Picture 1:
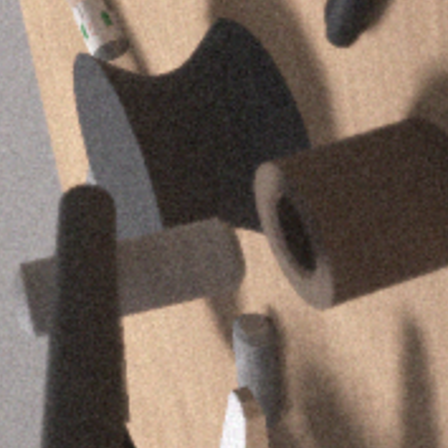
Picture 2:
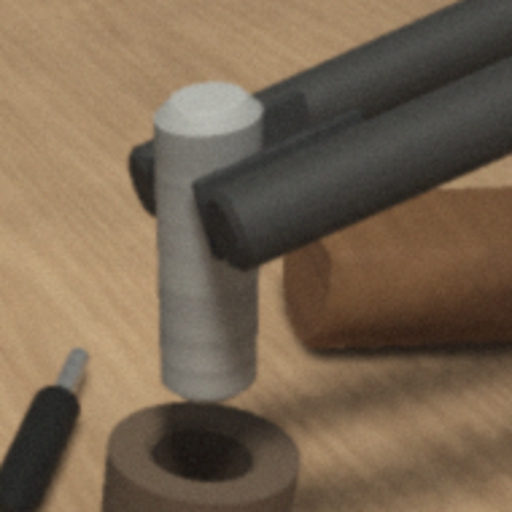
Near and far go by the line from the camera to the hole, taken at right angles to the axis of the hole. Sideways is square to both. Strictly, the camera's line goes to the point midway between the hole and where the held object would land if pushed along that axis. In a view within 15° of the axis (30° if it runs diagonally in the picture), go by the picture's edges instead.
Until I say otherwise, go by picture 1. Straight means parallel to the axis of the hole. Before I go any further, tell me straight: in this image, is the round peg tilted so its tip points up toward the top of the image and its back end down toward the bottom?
No
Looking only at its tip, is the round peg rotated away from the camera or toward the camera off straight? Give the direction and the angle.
Toward the camera, 6°
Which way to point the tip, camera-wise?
Away from the camera.
